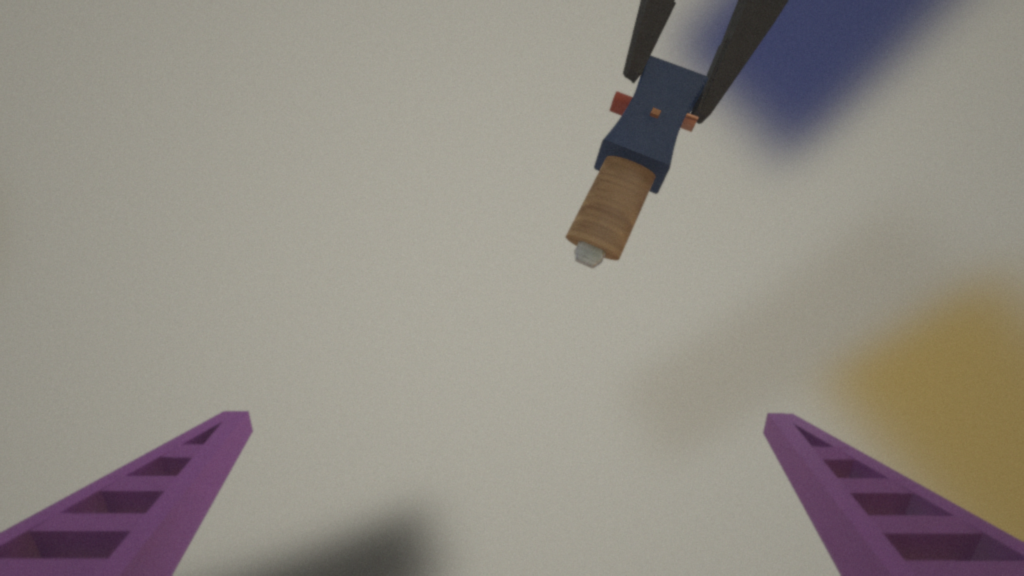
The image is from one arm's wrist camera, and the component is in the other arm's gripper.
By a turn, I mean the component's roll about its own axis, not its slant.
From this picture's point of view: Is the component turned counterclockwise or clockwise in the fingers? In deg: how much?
15 degrees counterclockwise

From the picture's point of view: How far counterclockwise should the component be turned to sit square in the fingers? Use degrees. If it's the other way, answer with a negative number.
-15
